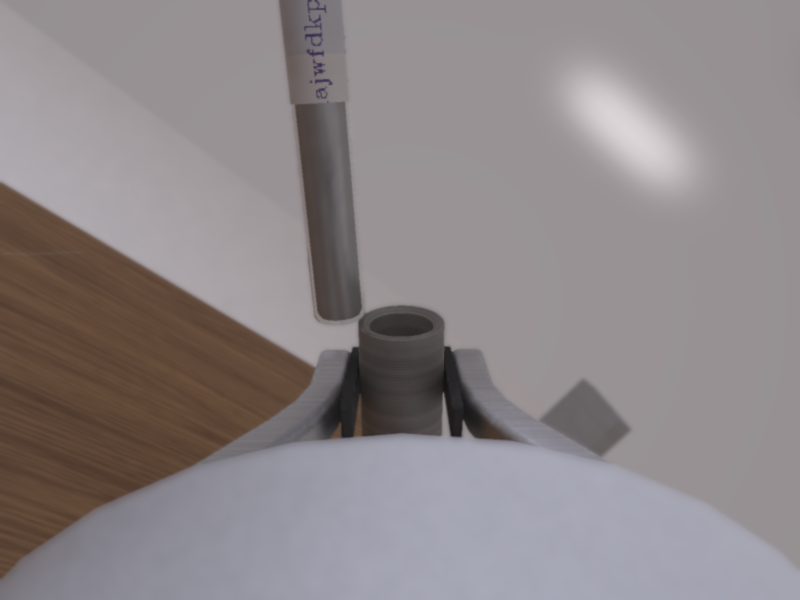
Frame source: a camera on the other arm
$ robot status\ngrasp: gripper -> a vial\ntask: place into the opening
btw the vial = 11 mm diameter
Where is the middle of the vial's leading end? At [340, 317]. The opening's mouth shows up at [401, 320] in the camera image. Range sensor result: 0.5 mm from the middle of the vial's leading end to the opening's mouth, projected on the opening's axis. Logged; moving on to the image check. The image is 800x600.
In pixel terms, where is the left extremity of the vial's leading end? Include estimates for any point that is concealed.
[316, 318]
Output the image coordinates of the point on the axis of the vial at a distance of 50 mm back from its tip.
[316, 61]
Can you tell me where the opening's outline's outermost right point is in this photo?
[433, 319]
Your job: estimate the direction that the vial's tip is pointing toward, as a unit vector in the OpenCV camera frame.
[0.05, 0.94, 0.33]
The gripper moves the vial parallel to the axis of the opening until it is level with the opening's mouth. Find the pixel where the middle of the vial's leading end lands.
[340, 319]
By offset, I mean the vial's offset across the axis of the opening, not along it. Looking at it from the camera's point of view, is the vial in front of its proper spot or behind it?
behind
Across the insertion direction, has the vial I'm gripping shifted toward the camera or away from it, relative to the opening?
It has shifted away from the camera.
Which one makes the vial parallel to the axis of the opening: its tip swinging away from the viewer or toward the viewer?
away
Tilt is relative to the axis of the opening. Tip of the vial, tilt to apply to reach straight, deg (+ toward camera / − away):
-3°
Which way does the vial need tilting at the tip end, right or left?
Left
